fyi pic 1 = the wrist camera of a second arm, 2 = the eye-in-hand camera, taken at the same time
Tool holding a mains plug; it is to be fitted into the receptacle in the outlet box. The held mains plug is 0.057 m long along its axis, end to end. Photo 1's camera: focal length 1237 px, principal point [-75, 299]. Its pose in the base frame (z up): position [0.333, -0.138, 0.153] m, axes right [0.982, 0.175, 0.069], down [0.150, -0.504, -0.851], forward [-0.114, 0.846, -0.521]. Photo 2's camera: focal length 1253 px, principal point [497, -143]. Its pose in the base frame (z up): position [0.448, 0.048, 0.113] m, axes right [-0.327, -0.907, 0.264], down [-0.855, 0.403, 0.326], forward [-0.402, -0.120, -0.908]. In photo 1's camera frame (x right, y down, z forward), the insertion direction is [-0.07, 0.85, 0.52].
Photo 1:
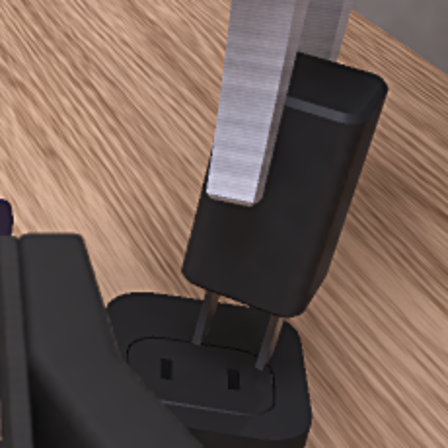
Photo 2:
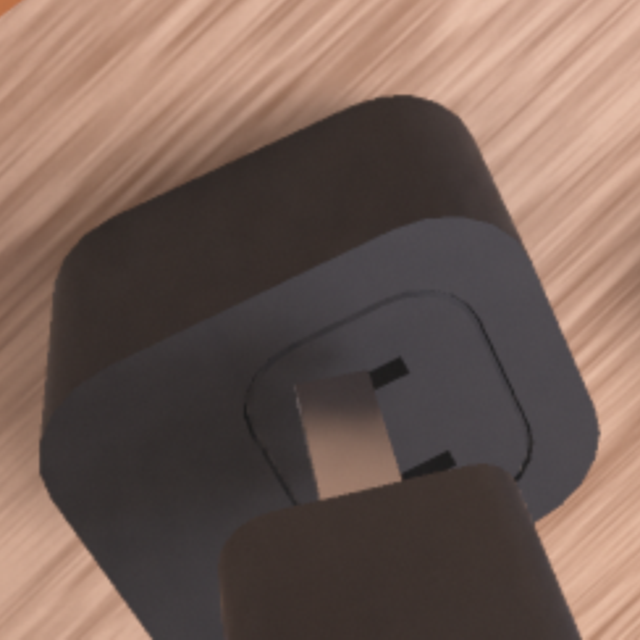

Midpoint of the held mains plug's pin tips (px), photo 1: [231, 350]
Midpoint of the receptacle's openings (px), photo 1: [200, 374]
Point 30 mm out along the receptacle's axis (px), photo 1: [231, 236]
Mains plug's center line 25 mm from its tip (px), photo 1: [264, 240]
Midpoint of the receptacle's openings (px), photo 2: [394, 429]
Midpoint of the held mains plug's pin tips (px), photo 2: [334, 441]
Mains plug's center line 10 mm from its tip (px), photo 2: [356, 528]
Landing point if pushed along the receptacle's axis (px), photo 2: [328, 411]
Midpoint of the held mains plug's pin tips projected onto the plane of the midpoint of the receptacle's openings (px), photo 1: [227, 366]
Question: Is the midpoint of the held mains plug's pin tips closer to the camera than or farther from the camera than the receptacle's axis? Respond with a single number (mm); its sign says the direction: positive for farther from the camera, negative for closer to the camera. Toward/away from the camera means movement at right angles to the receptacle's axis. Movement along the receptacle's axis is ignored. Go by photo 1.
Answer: 5.2
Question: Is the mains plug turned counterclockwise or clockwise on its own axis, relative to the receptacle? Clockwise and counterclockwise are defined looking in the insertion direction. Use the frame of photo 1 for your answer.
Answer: Clockwise
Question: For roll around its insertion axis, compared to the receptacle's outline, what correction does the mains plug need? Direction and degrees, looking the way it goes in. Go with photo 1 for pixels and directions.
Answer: Counterclockwise 20°
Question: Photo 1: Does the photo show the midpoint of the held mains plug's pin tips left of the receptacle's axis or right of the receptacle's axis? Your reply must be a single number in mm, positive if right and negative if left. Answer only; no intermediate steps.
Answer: 4.7
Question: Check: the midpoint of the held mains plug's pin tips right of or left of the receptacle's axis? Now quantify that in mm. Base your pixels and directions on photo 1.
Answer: 4.7 mm right
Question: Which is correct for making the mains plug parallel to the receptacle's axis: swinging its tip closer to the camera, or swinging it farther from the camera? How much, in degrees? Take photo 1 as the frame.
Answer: 2° closer
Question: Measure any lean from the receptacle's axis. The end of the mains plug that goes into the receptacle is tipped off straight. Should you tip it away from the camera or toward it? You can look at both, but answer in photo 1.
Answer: toward
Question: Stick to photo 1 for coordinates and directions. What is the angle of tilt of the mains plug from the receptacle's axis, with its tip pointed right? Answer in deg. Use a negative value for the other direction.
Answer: -2
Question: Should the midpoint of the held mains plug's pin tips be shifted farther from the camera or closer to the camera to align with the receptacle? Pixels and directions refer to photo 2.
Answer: Farther
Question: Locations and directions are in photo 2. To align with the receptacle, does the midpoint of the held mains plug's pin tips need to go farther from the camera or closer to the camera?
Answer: Farther
